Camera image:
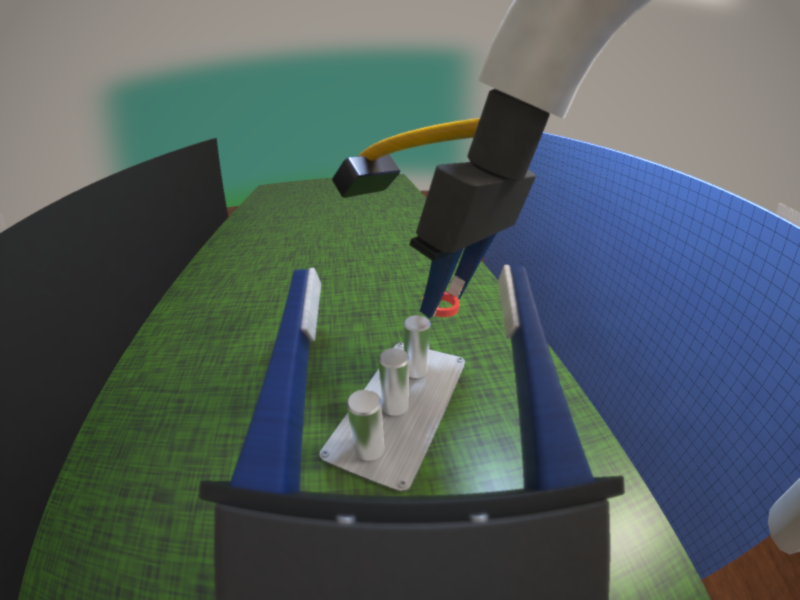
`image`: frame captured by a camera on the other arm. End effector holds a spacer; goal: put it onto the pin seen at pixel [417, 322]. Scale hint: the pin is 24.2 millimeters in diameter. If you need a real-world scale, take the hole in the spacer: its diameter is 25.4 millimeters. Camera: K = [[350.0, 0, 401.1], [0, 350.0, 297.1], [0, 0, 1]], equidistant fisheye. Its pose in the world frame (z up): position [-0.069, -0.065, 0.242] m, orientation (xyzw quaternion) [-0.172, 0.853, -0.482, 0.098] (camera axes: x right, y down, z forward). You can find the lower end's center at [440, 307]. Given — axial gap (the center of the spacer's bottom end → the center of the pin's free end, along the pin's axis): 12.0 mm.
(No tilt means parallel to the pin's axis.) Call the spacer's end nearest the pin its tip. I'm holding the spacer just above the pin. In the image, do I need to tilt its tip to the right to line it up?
Yes

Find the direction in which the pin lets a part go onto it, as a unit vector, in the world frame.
[0.00, 0.00, -1.00]

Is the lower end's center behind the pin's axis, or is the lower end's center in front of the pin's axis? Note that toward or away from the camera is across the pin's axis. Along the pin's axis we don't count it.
behind

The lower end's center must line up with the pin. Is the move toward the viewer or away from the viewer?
toward

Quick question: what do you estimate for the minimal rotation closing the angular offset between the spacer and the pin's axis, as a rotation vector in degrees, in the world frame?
[-2, 3, 0]

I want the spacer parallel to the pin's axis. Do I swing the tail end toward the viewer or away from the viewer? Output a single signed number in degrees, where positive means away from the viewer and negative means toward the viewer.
-1

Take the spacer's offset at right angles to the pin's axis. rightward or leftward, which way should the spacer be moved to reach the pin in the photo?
leftward

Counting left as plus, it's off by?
-20.0 mm

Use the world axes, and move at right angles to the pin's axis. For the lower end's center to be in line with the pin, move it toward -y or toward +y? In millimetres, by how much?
+y, 13.3 mm
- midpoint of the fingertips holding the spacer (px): [440, 305]
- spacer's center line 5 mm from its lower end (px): [440, 302]
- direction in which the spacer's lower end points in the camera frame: [-0.06, 0.86, 0.50]
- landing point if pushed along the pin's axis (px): [439, 318]
